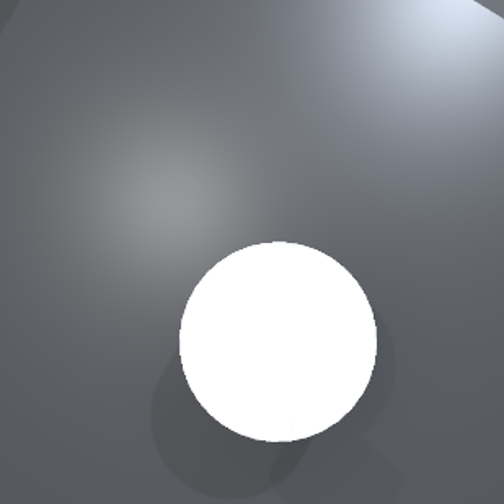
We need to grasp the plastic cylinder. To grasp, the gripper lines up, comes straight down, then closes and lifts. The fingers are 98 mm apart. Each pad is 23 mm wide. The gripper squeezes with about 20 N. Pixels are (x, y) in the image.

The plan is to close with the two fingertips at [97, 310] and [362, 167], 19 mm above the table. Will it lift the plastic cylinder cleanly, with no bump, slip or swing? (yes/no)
no
